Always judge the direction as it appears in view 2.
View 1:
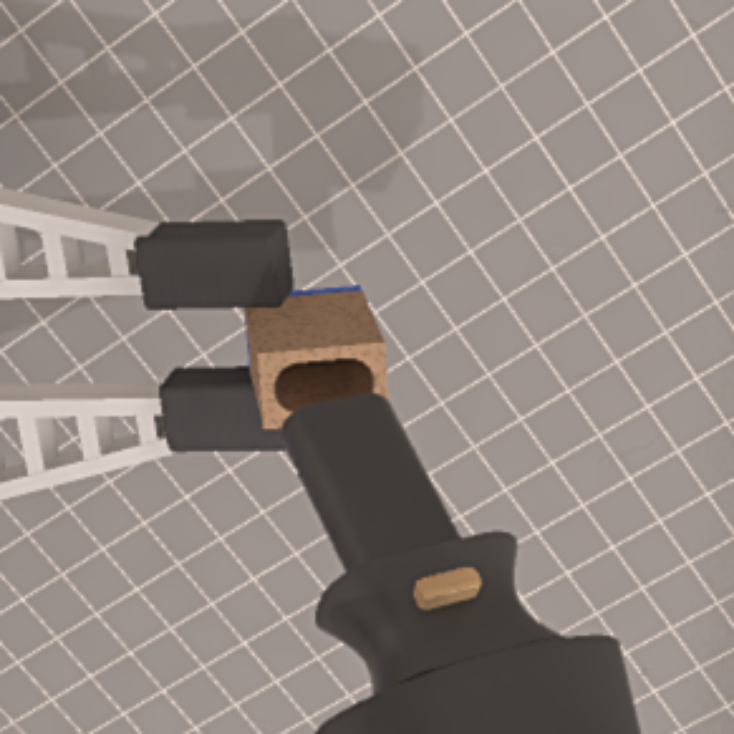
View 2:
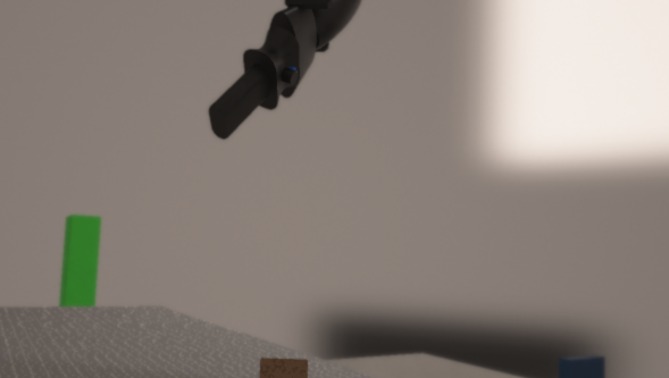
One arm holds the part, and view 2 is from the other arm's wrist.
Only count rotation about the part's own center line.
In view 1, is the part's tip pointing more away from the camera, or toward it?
Away
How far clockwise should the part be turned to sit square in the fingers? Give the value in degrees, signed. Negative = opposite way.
15
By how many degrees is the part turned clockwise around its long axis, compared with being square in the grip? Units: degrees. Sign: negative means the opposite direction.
-15
